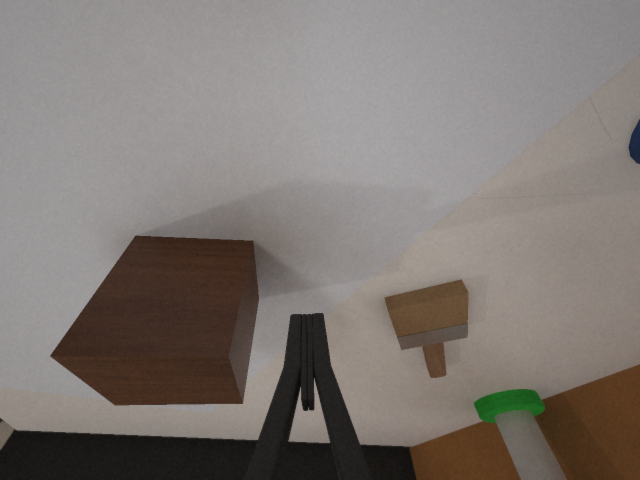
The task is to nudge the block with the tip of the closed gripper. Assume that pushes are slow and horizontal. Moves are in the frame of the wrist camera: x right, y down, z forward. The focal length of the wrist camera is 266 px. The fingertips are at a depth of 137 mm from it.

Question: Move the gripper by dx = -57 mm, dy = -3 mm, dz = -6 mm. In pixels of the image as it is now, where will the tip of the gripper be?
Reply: (192, 319)

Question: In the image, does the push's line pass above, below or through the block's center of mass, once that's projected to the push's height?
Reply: Above it

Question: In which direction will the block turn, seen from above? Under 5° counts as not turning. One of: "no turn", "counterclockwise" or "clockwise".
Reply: counterclockwise

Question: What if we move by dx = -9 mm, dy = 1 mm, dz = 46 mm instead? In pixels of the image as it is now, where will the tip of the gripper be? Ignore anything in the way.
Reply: (297, 302)
